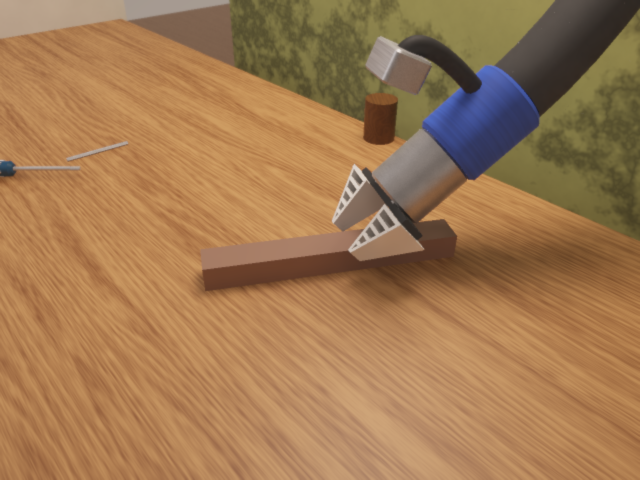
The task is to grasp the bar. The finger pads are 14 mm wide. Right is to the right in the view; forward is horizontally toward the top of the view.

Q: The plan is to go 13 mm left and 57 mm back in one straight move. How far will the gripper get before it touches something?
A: About 9 mm
